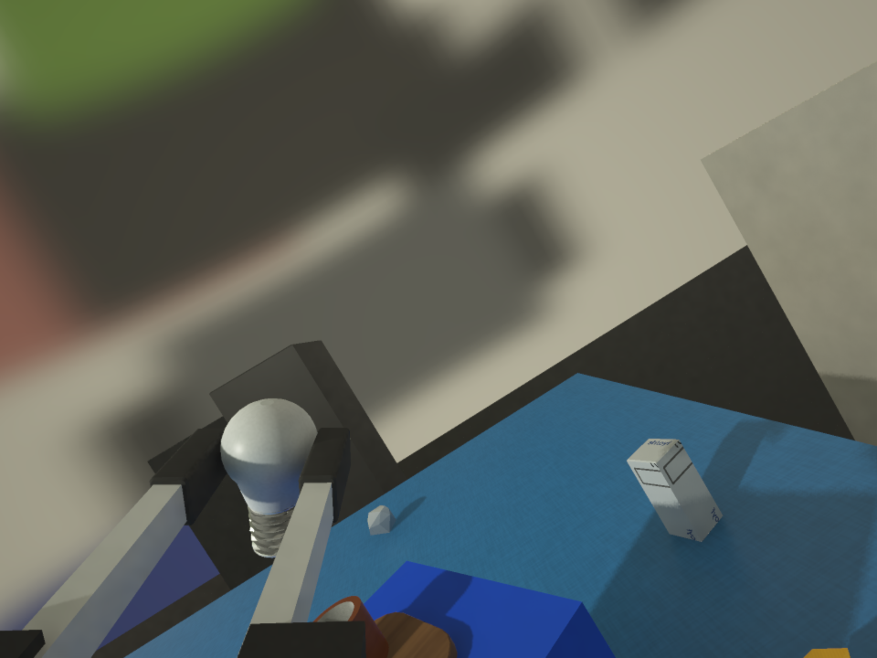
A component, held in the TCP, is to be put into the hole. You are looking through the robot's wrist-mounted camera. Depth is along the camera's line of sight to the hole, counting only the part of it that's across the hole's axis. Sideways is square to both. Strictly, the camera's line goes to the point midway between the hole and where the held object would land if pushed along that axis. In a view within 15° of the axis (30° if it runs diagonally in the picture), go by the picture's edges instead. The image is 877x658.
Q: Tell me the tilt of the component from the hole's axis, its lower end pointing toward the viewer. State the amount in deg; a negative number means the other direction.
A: -28

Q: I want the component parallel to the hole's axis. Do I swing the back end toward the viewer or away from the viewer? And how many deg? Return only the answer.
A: away, 28°

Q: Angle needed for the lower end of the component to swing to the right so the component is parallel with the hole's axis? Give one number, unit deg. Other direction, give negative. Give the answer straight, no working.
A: 21

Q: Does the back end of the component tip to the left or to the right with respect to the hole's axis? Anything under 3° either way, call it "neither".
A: right
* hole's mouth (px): (329, 623)
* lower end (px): (279, 541)
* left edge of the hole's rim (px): (305, 644)
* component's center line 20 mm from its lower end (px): (273, 475)
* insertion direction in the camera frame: [0.51, 0.86, 0.06]
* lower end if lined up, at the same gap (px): (277, 541)
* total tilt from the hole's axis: 34°
